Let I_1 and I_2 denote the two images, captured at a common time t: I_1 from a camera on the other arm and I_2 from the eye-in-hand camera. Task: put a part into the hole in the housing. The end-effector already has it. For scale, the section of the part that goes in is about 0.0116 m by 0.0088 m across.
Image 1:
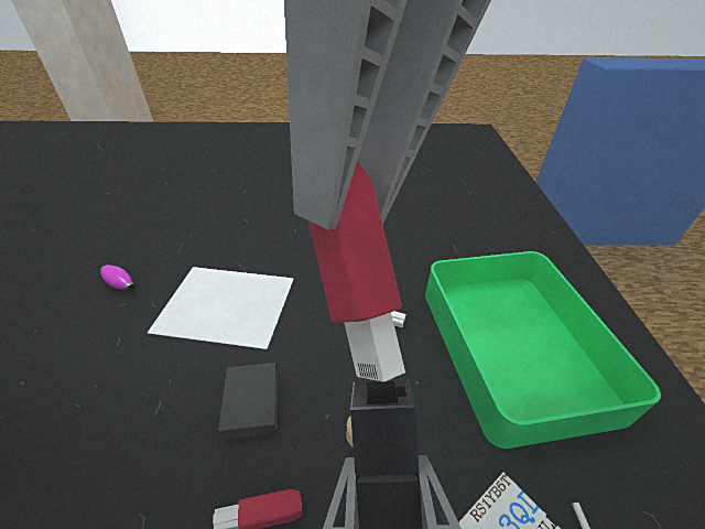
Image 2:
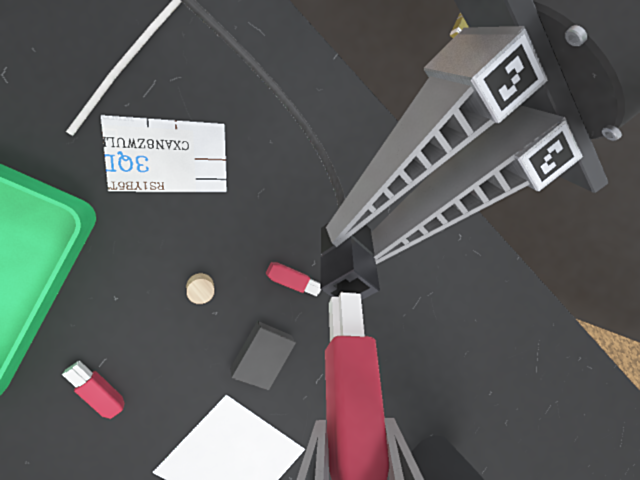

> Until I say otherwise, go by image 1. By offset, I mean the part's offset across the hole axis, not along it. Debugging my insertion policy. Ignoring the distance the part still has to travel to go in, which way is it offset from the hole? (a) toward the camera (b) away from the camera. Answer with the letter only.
b
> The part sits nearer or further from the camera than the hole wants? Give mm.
Further, 2.0 mm.
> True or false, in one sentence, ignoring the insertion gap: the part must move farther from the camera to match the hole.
False, it must not move farther from the camera.
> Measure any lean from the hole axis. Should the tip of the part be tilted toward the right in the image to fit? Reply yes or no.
no
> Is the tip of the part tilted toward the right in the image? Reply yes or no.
yes
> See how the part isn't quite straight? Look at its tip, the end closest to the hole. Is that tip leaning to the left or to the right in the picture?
Right
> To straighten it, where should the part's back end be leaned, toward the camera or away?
It should be leaned toward the camera.
